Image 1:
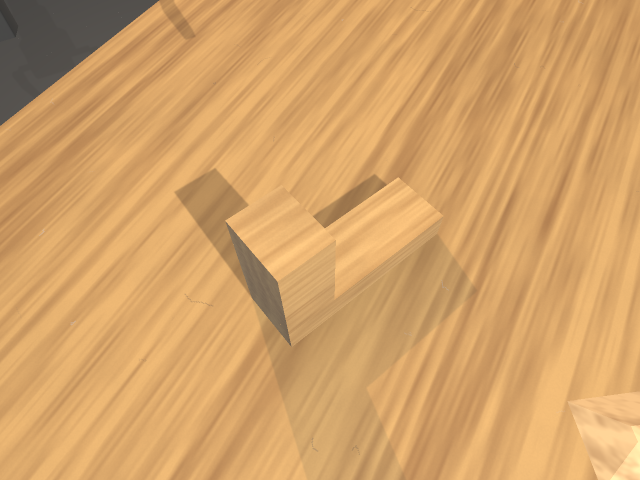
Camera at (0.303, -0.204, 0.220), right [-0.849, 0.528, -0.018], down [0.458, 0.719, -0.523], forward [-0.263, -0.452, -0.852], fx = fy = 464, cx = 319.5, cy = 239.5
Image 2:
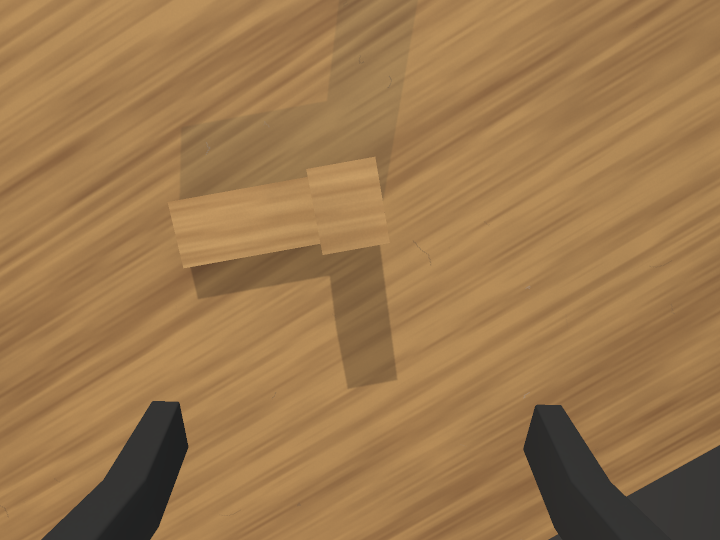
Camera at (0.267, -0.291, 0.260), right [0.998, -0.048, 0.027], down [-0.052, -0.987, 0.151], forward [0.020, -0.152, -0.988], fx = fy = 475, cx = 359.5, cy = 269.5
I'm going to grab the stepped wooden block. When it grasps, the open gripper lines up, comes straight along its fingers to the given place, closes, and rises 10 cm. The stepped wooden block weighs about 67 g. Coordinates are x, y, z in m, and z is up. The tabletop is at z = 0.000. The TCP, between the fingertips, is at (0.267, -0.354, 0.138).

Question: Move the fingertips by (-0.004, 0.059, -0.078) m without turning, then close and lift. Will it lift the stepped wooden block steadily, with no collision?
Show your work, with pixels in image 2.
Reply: Open fingertips: (224, 203) and (450, 208)
Their height above the table: 0.059 m
Way in: clear.
The fingers overlap it by 0.017 m from their tips.
Width at the pads: 0.031 m
Once gripped, the pads press on it head-on.
Weight: about 67 g
Center of mass: (307, 212)
The pads can hold that.
Answer: Yes.

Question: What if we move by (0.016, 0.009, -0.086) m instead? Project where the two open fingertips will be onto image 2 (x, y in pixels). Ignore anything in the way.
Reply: (283, 313) and (492, 316)

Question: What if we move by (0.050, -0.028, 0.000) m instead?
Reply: (371, 506) and (698, 507)
